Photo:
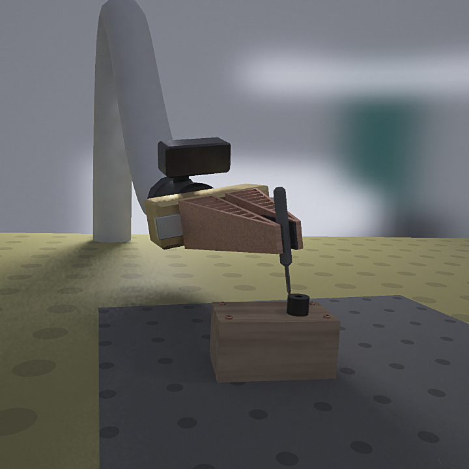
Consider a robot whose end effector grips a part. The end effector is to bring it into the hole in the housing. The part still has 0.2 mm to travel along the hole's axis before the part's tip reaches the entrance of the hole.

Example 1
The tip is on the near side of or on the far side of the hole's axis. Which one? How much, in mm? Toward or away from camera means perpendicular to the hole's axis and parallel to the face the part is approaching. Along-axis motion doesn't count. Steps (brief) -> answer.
Tip at (289, 296), hole at (298, 296)
Gap along the axis ≈ 0.2 mm
Pushed straight in, it lands at (289, 296)
Its miss has a component of 1.2 px to the near side
Scale that way ≈ 0.48 px/mm
Offset = 1.2 / 0.48 = 2.5 mm
Answer: Near side, 2.5 mm
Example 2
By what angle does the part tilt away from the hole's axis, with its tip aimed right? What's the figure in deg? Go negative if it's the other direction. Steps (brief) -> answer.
Tip at (289, 296)
50 mm back along its center line: (280, 207)
If it were straight, that would be at (295, 205)
The difference has a component of 13.9 px left
At about 1.89 px/mm, that's 13.9 / 1.89 = 7.4 mm
Its rear end leans asin(7.4 / 50) = 9° that way, so its tip points right
Answer: 9
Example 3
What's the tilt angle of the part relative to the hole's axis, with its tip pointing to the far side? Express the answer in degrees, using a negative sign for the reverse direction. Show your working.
If it were straight, the part would be seen about 75° from end-on
It's seen about 70° from end-on
Its rear end leans 75 - 70 = 5° to the near side, so its tip points to the far side
Answer: 5
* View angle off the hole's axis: 75°
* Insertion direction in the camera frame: [-0.04, 0.99, 0.13]
